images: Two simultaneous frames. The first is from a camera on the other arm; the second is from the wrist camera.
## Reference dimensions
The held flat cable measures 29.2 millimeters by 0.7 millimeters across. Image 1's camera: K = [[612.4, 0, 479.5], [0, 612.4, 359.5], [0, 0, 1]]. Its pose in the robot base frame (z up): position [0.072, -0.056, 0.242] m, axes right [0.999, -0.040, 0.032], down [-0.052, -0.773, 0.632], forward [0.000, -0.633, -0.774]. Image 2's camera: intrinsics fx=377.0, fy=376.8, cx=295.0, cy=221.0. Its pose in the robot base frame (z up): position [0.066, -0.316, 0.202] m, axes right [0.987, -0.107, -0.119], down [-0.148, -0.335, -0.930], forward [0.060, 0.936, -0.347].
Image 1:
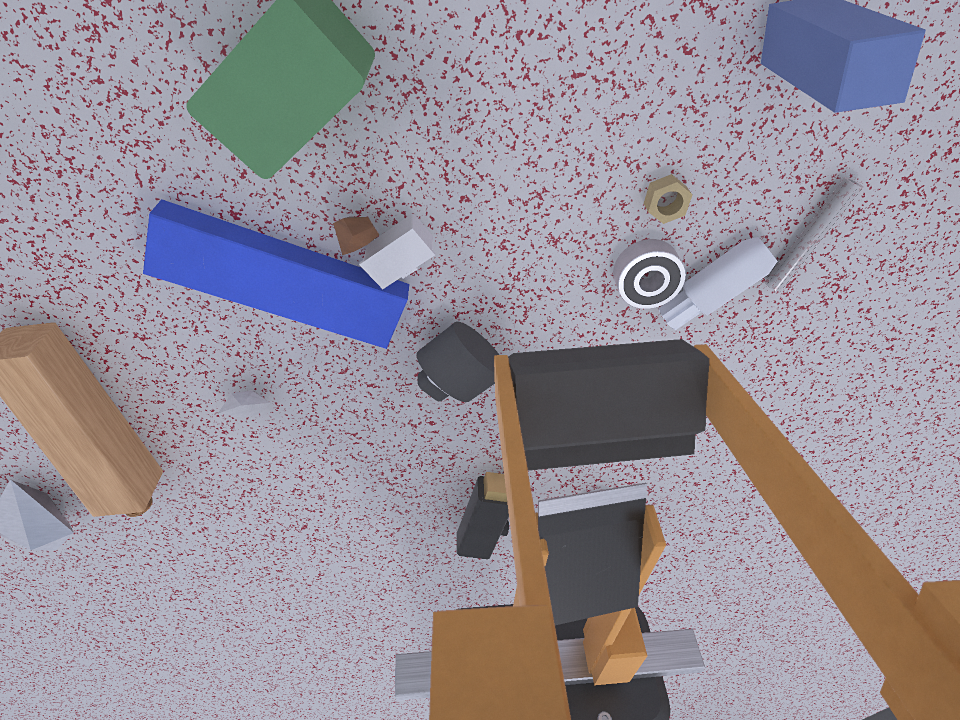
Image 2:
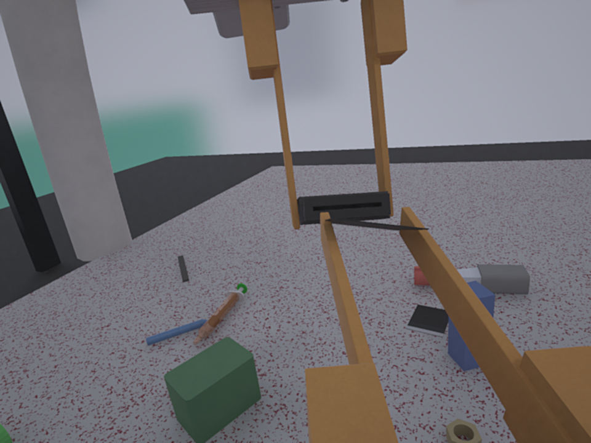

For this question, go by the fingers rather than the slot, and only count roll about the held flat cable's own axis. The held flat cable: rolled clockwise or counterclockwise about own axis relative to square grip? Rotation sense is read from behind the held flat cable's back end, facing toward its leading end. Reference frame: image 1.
Clockwise
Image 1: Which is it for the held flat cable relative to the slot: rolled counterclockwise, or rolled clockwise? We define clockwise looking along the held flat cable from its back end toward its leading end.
Clockwise
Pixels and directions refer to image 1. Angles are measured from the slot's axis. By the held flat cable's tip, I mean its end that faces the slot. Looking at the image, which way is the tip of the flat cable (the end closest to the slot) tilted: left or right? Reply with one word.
right
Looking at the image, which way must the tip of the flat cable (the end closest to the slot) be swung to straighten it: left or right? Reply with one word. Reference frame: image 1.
left
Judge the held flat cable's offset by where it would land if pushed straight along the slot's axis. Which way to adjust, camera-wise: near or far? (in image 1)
Near.
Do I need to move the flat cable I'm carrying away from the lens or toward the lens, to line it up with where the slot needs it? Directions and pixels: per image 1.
I need to move it toward the lens.
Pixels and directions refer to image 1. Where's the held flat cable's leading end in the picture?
(593, 492)
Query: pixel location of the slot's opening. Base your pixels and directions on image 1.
(604, 453)
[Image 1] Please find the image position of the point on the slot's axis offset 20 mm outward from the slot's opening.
(604, 529)
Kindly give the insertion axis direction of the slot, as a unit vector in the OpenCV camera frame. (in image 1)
[-0.06, -0.95, -0.30]
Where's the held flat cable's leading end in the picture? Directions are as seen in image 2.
(356, 225)
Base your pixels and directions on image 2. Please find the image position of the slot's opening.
(347, 206)
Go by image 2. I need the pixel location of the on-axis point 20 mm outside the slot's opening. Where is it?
(358, 202)
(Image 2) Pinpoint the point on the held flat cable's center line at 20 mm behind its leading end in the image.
(367, 224)
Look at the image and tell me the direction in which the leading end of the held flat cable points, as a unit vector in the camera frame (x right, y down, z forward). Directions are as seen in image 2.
[-0.02, 0.03, 1.00]
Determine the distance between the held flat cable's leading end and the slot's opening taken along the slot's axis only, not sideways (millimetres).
14.9
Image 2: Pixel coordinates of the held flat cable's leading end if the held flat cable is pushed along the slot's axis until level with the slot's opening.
(349, 226)
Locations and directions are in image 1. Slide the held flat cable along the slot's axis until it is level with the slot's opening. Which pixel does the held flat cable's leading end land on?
(593, 437)
